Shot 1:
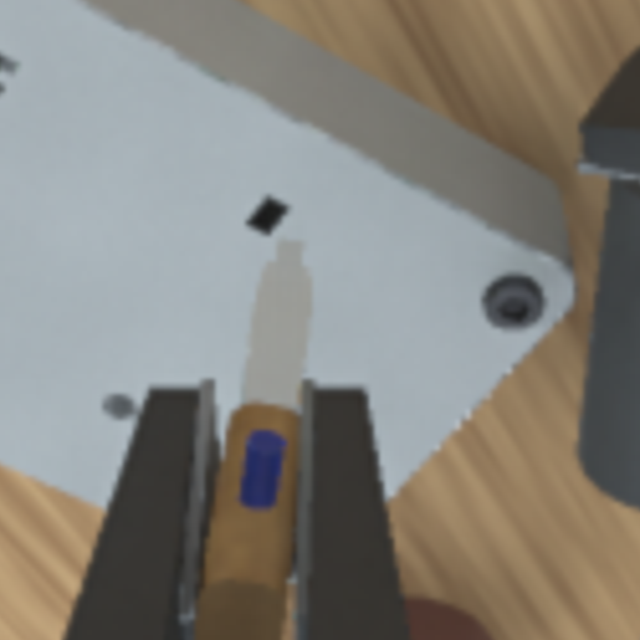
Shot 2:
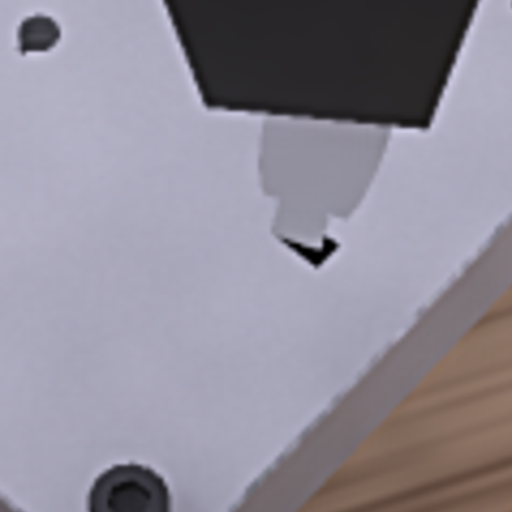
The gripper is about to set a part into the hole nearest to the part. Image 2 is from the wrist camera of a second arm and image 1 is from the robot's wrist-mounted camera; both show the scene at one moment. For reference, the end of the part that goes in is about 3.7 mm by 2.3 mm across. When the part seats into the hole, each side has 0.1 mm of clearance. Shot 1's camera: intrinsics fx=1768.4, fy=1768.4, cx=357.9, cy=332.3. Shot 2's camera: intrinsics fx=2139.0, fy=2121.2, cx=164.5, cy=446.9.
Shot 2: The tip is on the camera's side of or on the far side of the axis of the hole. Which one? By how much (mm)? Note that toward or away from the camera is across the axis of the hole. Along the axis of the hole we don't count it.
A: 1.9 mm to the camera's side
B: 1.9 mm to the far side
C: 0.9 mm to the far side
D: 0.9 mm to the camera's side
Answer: A

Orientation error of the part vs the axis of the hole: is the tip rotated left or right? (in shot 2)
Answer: left

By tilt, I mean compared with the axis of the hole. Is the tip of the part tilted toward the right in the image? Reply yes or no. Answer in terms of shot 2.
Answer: no

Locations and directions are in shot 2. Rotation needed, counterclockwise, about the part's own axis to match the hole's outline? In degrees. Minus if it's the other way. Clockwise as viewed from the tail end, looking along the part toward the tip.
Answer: -25

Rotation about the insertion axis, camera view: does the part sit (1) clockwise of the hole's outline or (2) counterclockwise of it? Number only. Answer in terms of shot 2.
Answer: 2

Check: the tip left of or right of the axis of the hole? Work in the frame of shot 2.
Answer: left

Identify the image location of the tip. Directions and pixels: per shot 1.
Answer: [288, 256]

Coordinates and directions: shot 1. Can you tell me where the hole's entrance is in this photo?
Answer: [267, 216]

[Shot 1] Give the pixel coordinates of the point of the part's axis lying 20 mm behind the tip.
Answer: [271, 386]

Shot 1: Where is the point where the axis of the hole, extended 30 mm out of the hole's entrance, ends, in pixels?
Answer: [257, 444]

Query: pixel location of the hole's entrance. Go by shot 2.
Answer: [308, 241]

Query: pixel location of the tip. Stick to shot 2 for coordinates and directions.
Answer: [299, 229]

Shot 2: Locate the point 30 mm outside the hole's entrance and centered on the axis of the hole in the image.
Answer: [318, 13]

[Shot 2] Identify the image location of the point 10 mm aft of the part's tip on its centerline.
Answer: [319, 156]

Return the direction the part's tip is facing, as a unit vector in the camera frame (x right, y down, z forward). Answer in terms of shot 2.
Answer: [-0.08, 0.40, 0.91]

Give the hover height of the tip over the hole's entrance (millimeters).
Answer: 5.4

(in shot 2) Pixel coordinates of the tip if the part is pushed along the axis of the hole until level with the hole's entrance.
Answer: [298, 264]

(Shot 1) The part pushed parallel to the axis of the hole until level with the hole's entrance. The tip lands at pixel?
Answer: [289, 220]

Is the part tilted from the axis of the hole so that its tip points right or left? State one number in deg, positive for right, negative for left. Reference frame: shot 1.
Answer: +3

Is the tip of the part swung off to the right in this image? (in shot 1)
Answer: Yes.
